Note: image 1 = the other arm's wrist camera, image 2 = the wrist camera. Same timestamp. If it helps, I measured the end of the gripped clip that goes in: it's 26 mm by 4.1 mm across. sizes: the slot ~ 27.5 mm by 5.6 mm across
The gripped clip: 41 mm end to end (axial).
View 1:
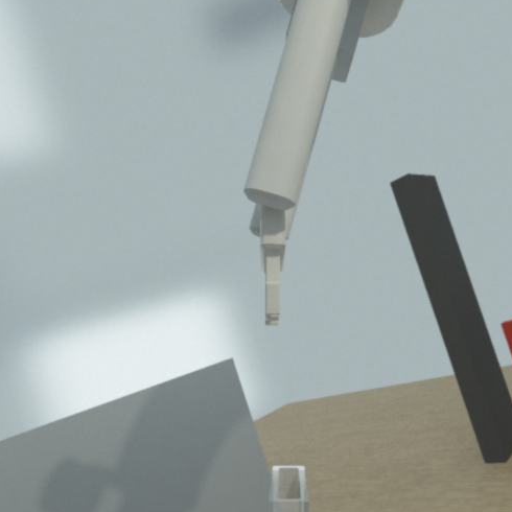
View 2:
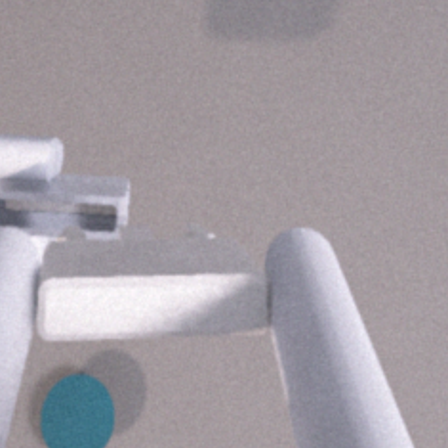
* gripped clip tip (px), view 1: (272, 319)
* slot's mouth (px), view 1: (288, 481)
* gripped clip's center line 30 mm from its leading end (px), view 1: (272, 224)
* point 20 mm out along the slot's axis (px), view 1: (288, 401)
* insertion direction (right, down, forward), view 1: [0.00, 1.00, -0.08]
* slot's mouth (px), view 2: (54, 215)
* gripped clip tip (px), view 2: (132, 237)
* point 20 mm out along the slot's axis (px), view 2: (43, 235)
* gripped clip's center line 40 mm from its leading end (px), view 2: (156, 305)
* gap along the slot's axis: 0.0422 m
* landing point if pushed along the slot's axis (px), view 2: (137, 195)
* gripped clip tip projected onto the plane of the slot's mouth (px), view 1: (271, 463)
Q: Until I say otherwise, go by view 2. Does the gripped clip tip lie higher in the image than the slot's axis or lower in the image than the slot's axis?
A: higher
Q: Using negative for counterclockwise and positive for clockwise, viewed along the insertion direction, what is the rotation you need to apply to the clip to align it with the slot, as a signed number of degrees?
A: +3°
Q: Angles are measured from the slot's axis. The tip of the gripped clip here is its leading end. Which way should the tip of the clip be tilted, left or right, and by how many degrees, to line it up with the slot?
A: Right, 6 degrees
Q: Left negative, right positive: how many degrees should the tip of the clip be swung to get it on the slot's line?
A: 6°
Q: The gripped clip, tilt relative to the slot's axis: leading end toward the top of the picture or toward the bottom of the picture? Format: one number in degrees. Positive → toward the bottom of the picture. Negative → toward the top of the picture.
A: 0
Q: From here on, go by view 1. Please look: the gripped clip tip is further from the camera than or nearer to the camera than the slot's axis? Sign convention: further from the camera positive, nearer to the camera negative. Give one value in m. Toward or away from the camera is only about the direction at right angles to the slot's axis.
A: 0.0179
